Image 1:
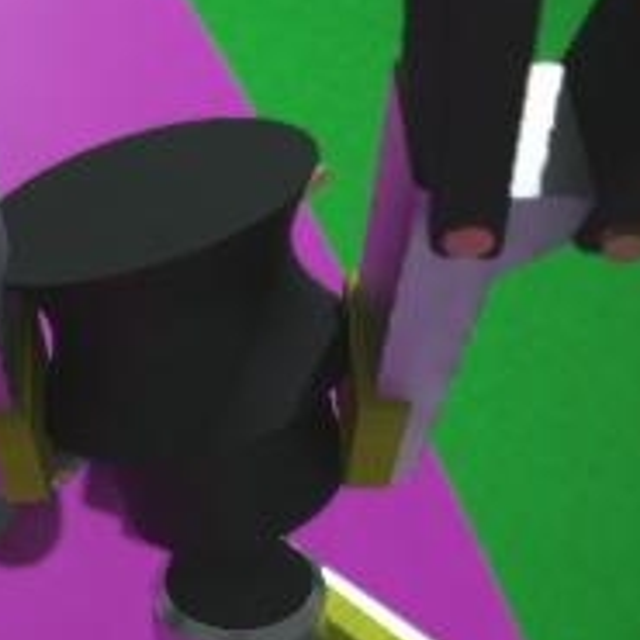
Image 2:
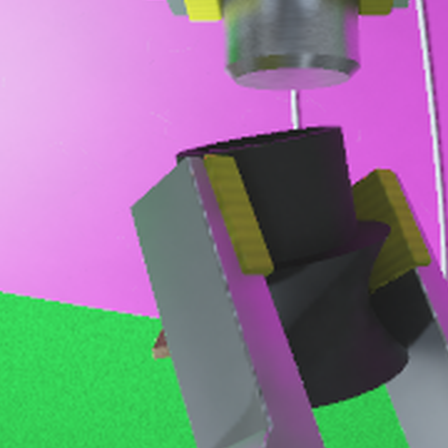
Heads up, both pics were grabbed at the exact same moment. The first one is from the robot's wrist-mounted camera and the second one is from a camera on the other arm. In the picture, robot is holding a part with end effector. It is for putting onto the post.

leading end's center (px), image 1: [235, 482]
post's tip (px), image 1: [239, 577]
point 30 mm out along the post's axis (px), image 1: [237, 395]
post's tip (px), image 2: [292, 80]
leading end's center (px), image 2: [258, 139]
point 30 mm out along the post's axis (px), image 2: [297, 250]
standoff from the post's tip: 9.6 mm
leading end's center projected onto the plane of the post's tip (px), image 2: [256, 87]
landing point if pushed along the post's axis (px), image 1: [236, 535]
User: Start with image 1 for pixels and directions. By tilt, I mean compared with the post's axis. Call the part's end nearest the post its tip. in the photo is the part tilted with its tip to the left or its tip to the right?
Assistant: right
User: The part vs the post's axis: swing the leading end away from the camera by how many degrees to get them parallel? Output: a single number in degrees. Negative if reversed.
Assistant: 1.4
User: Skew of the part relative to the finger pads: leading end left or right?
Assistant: right
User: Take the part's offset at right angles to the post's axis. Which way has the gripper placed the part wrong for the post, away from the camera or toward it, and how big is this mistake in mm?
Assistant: Away from the camera, 8.9 mm.
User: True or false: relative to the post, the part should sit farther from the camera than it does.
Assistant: False
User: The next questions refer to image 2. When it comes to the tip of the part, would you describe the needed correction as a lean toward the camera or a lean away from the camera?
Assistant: Away
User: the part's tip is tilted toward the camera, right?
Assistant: yes
